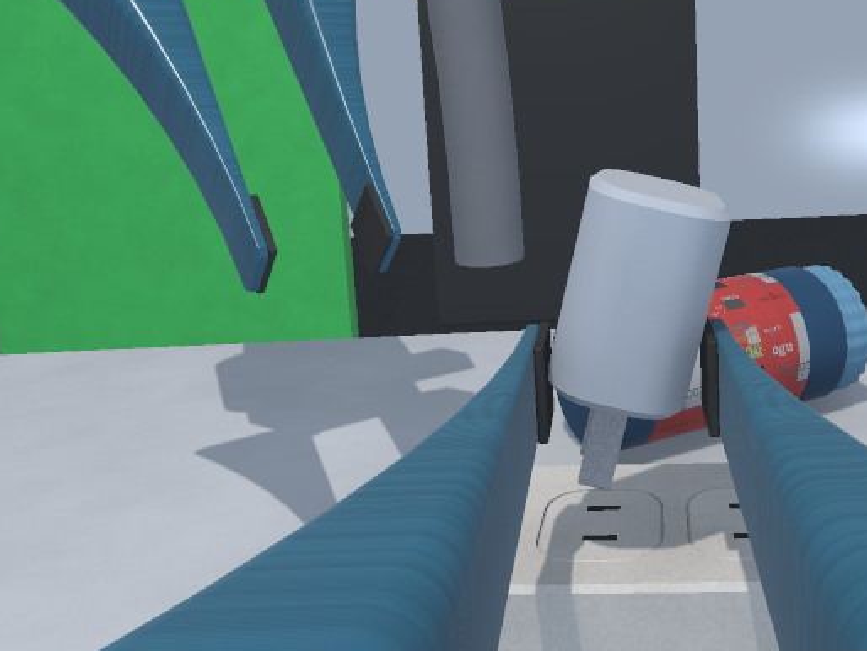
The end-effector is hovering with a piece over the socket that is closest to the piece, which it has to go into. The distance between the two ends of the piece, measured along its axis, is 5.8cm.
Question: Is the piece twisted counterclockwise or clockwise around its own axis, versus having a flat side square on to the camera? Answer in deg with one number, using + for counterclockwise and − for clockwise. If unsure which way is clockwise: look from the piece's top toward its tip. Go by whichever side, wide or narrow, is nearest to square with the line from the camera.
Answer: +5
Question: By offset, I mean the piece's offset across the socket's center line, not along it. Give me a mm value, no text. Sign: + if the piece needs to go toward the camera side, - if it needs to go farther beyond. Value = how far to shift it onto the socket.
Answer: -4.9
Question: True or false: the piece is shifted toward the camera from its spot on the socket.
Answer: True
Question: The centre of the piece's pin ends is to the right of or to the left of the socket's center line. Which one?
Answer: Left
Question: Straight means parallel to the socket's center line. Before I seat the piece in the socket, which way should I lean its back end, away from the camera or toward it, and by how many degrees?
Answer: Away from the camera, by 2 degrees.
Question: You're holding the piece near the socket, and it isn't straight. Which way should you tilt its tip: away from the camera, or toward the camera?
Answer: toward
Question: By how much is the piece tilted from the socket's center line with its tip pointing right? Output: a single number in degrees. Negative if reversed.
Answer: -15
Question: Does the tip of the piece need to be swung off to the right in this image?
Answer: Yes.
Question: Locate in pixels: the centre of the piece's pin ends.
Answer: (594, 471)
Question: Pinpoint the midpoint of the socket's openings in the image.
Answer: (601, 522)
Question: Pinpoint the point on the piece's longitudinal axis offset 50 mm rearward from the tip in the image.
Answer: (652, 227)
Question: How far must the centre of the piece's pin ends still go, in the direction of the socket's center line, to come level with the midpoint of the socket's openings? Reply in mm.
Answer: 13.2 mm
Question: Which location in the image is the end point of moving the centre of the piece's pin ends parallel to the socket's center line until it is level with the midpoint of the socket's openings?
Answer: (597, 534)
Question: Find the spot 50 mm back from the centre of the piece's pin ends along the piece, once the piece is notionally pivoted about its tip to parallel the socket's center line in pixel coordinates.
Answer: (583, 219)
